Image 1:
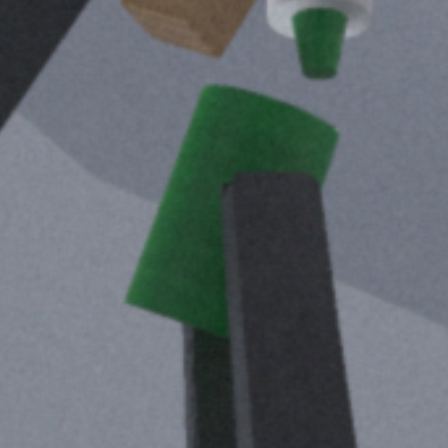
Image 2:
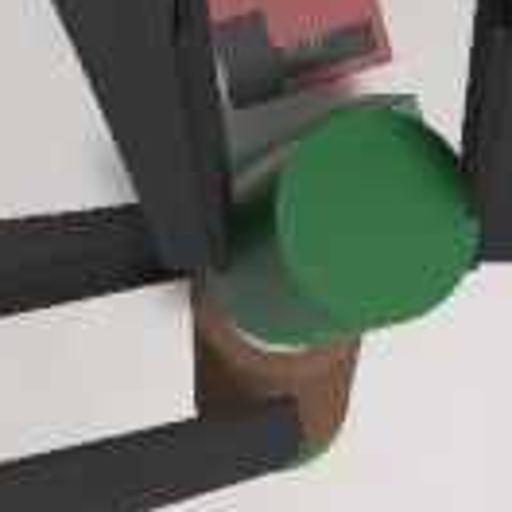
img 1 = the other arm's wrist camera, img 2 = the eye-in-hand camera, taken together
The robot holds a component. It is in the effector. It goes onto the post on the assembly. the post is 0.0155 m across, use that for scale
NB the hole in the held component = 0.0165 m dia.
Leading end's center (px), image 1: (271, 111)
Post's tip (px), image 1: (319, 73)
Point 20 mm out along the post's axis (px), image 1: (319, 220)
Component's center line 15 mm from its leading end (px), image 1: (232, 222)
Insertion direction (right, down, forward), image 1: [0.00, -0.91, 0.42]
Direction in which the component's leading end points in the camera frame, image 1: [0.32, -0.91, 0.25]
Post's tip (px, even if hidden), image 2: (287, 221)
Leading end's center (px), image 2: (290, 255)
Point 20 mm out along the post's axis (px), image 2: (294, 135)
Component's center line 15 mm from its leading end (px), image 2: (333, 237)
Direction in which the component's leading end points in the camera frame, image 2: [-0.29, -0.04, 0.96]
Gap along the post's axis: 6.0 mm
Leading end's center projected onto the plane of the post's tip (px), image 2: (288, 277)
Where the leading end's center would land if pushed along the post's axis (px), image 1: (272, 68)
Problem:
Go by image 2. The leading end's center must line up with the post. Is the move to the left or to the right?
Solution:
Left
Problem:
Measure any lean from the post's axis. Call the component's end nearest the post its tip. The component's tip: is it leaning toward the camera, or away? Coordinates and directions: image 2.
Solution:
away
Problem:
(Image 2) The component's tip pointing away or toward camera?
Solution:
away
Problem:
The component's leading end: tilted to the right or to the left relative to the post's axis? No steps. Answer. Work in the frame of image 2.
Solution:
Left
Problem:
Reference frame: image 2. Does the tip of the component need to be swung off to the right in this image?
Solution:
Yes.
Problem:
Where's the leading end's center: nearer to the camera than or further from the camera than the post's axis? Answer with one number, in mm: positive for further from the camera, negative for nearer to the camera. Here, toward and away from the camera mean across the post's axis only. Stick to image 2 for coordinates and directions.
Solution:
-6.4
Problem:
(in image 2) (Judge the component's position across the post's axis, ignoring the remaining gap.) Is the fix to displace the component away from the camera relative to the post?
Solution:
Yes
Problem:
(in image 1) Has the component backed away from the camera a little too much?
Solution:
No
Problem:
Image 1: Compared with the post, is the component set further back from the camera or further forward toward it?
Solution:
Further forward
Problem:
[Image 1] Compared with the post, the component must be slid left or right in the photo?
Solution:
Right
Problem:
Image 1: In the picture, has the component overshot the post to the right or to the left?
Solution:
It has overshot to the left.
